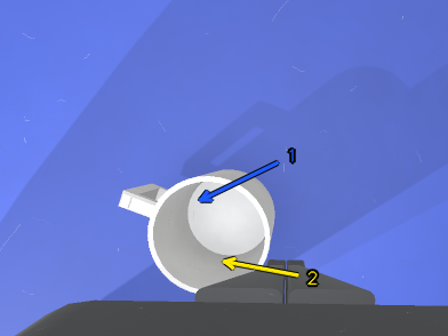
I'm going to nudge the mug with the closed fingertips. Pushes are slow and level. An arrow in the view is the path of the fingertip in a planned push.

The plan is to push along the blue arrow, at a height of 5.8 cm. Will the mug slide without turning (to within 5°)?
No.
